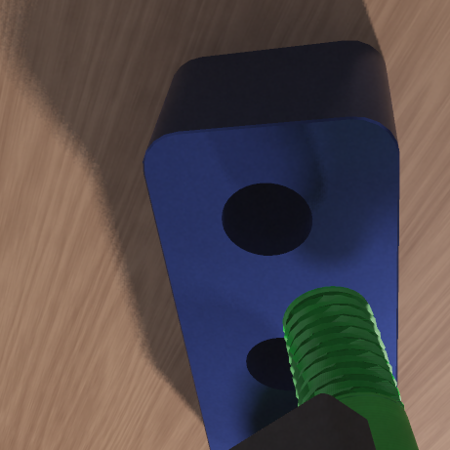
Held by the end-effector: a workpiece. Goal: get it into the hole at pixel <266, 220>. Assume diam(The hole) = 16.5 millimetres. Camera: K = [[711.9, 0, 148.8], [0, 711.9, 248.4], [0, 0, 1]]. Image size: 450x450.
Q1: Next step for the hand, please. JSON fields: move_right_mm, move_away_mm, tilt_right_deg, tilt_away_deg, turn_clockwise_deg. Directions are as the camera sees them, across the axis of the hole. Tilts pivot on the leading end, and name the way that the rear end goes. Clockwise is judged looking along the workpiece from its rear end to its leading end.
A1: {"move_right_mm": -11.3, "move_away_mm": -12.3, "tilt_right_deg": -11, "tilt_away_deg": -1, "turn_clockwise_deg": 0}
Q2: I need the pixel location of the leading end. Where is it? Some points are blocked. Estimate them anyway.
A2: x=325, y=316
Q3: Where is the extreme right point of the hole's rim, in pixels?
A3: x=312, y=222
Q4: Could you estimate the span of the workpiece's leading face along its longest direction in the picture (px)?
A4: 83
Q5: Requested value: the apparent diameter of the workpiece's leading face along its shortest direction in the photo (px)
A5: 56
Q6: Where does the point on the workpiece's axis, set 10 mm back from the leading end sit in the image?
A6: x=337, y=358
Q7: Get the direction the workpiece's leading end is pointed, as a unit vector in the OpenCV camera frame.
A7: [0.00, -0.64, 0.77]
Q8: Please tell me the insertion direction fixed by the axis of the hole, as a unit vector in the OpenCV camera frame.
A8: [0.19, -0.62, 0.76]
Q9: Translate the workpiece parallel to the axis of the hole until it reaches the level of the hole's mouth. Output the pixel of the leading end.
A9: x=325, y=274
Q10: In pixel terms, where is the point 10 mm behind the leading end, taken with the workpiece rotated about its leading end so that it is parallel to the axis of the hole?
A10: x=325, y=357
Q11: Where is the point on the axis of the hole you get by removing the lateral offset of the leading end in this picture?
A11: x=262, y=259
